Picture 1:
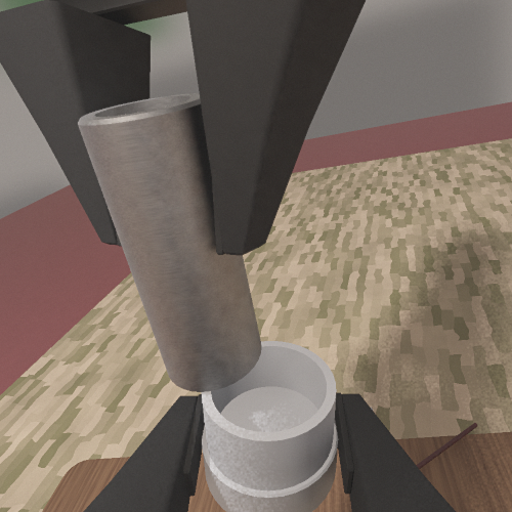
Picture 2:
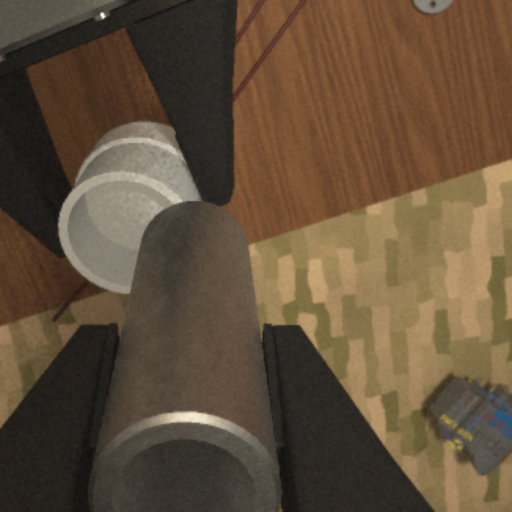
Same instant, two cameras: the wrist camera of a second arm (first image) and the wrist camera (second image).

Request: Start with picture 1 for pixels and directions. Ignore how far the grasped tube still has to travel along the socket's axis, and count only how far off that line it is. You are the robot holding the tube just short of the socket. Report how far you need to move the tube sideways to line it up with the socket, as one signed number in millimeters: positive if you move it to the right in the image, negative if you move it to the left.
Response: +15.8 mm
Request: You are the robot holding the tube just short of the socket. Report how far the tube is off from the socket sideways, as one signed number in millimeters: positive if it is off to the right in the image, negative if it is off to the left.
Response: -15.8 mm
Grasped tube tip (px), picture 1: (214, 353)
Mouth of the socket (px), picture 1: (269, 383)
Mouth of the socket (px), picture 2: (126, 234)
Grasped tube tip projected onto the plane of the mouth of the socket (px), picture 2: (195, 245)
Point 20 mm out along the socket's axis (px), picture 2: (108, 280)
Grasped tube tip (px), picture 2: (194, 251)
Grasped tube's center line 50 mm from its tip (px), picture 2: (189, 381)
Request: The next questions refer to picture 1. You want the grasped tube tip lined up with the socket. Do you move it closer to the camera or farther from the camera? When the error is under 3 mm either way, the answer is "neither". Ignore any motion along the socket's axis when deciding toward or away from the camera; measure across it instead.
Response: Closer
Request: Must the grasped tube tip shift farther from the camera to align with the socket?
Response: No
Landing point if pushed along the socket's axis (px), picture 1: (215, 362)
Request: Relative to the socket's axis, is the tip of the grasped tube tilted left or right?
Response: Right
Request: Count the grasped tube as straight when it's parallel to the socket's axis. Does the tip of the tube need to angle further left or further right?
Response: Further left
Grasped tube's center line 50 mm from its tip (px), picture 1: (173, 207)
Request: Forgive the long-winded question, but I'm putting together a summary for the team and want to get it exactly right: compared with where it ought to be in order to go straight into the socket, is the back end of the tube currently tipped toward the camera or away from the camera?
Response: Toward
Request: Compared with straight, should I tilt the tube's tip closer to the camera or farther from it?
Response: Closer to the camera.
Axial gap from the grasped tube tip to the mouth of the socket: 3.2 mm
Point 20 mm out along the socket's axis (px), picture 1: (267, 327)
